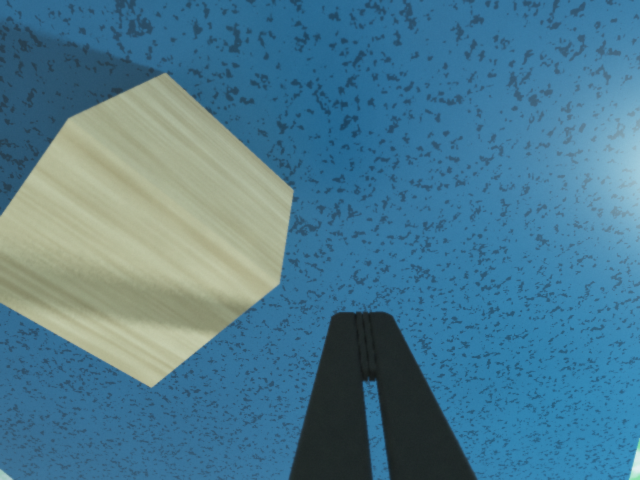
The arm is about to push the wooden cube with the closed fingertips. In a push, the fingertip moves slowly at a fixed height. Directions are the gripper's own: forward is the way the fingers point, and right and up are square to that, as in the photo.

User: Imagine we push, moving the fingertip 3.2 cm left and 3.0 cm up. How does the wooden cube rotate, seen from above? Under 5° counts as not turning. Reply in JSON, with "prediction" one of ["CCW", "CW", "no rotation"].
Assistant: {"prediction": "CCW"}

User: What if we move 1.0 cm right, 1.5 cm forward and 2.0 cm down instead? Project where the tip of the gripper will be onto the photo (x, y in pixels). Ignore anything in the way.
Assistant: (384, 329)

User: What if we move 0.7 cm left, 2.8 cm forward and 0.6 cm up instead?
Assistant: (334, 245)
